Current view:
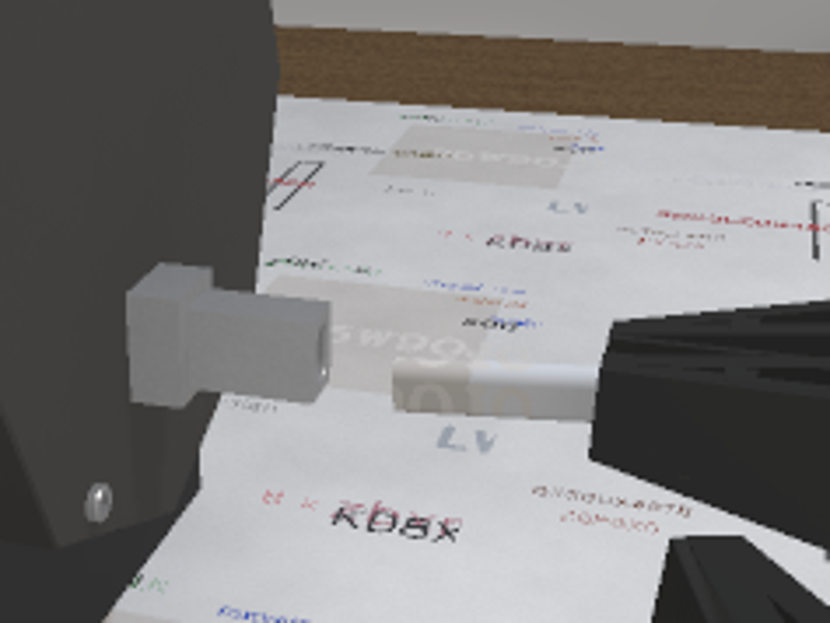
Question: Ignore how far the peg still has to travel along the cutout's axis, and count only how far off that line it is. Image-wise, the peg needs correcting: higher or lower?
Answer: Higher

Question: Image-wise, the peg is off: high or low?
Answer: Low

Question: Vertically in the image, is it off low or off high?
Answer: Low

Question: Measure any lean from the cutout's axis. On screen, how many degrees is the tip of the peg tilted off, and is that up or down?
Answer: 4°, down
